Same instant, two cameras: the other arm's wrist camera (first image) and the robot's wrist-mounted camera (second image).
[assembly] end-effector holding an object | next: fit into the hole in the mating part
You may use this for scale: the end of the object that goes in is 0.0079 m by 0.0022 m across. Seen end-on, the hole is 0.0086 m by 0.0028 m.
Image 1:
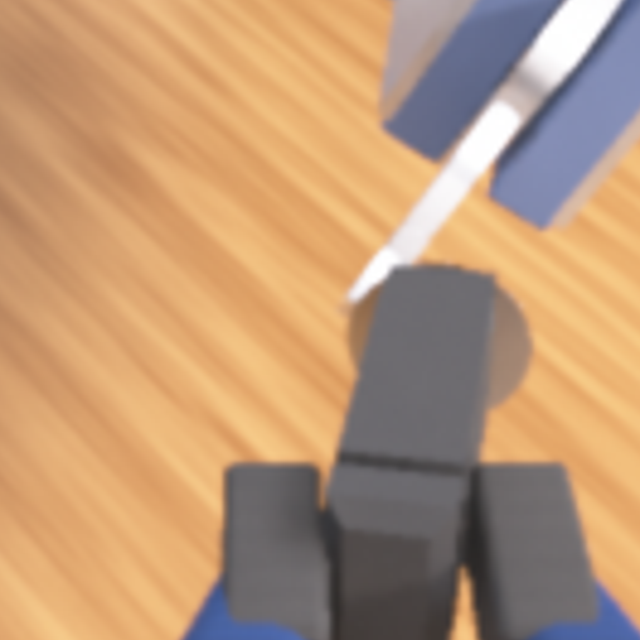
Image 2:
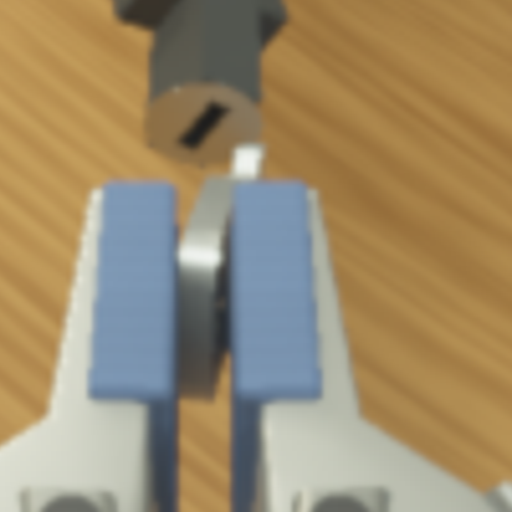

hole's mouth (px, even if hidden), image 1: (438, 343)
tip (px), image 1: (354, 313)
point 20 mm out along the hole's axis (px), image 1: (464, 220)
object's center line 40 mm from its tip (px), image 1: (566, 29)
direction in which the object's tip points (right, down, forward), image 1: [-0.51, 0.62, -0.60]
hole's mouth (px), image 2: (202, 126)
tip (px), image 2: (255, 152)
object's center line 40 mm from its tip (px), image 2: (197, 326)
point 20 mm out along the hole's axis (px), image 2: (202, 258)
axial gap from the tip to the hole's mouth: 1.8 mm
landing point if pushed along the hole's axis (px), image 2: (255, 141)
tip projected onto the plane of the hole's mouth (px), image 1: (350, 325)
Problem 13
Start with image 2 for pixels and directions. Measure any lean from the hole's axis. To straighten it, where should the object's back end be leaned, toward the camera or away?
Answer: It should be leaned away from the camera.
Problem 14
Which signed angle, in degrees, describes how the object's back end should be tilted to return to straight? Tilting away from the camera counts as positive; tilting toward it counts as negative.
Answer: +23°
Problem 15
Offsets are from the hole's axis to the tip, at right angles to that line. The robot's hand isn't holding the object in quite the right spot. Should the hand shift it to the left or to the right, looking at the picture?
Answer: It should shift it to the left.
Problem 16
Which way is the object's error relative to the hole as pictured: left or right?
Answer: Right
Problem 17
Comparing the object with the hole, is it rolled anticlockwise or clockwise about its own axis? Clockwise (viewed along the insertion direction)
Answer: anticlockwise
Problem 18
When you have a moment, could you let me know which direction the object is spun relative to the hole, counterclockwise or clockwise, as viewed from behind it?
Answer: Counterclockwise
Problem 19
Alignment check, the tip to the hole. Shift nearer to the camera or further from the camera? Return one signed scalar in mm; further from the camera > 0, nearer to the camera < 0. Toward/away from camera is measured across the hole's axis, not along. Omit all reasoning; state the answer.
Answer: -2.8
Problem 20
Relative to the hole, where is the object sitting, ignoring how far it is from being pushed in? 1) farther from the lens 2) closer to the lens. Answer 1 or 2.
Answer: 1
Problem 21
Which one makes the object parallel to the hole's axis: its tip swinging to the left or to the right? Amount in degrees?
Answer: left, 9°
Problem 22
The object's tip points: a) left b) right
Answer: b
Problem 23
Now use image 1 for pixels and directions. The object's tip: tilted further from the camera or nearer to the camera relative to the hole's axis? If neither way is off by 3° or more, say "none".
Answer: further
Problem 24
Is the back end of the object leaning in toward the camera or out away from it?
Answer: toward
